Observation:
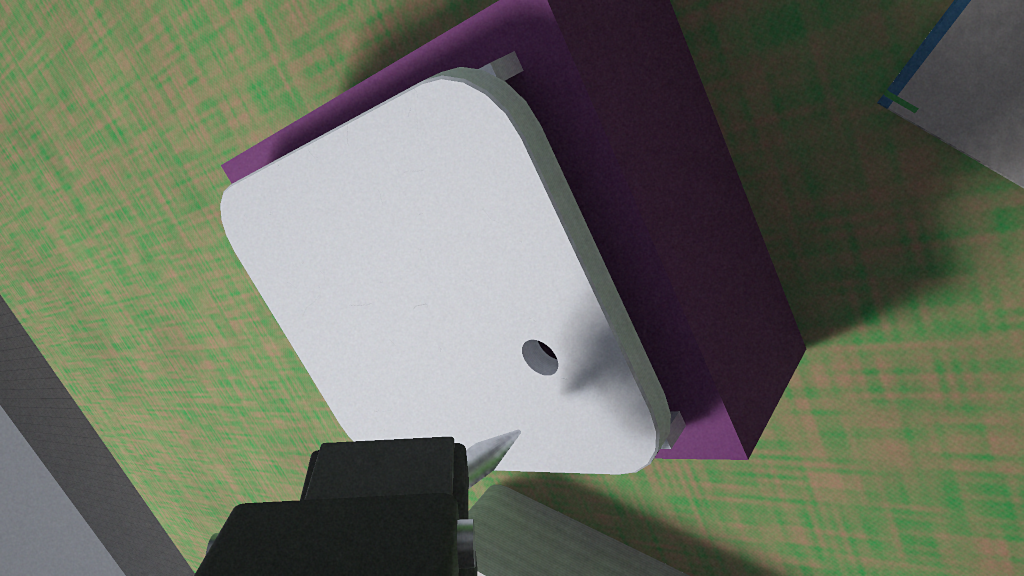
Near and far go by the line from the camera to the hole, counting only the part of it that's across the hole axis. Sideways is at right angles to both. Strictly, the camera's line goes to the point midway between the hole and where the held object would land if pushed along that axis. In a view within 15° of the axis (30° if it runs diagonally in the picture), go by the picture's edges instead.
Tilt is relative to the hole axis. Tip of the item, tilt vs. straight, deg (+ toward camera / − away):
7°

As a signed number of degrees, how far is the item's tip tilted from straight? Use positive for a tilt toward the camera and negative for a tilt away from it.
+7°

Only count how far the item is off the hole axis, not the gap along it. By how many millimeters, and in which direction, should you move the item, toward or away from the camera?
9.1 mm toward the camera

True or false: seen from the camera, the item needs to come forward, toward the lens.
True

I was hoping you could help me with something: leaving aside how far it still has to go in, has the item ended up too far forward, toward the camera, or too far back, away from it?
back

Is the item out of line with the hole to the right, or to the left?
right

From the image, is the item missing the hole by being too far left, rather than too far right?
No

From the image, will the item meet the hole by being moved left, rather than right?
Yes

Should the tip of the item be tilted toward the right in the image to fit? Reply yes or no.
no

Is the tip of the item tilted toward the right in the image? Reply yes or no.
yes
